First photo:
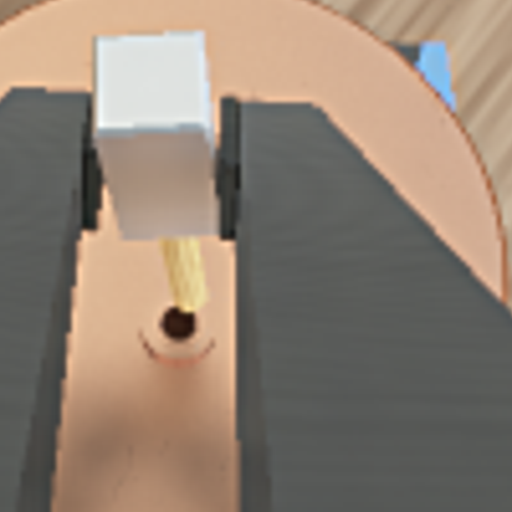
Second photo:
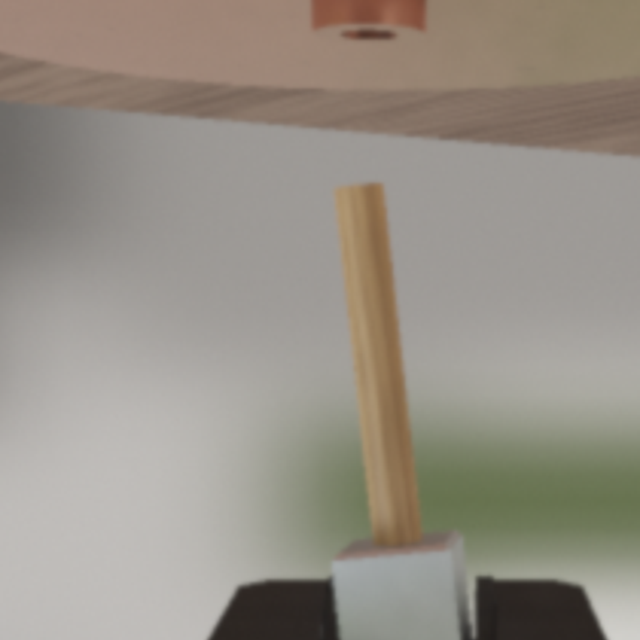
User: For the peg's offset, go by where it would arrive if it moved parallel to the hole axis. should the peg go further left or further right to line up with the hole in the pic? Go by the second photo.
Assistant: further right
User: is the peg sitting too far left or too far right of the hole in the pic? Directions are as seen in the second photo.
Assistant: too far left
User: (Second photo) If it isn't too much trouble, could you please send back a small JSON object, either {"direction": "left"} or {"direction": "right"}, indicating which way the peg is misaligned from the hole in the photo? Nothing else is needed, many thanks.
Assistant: {"direction": "left"}
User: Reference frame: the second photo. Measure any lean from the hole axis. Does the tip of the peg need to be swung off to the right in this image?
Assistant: Yes.
